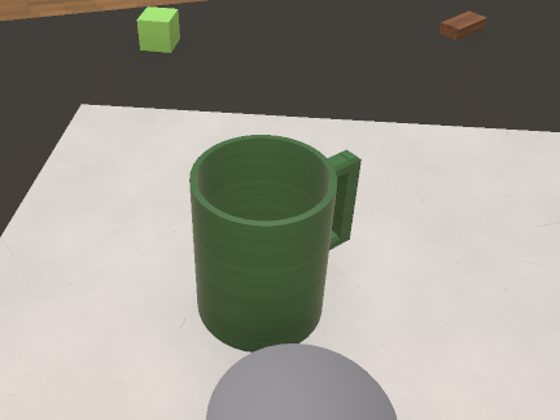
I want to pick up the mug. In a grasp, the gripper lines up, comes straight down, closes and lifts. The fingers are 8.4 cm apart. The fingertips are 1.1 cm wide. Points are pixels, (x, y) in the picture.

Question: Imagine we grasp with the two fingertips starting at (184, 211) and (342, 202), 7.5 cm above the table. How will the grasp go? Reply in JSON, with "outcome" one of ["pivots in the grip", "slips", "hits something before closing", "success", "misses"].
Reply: {"outcome": "success"}
